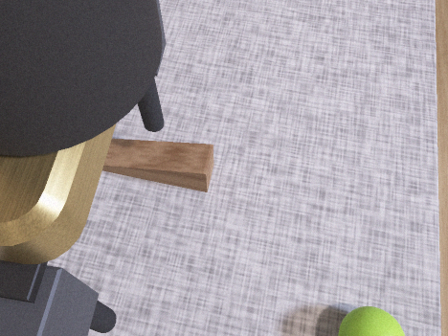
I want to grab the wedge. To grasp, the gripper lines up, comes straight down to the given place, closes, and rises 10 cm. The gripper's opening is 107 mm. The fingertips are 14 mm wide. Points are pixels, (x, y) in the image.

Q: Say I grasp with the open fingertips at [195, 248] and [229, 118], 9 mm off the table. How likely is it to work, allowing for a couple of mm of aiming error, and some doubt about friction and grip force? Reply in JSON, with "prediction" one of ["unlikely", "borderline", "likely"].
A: {"prediction": "unlikely"}
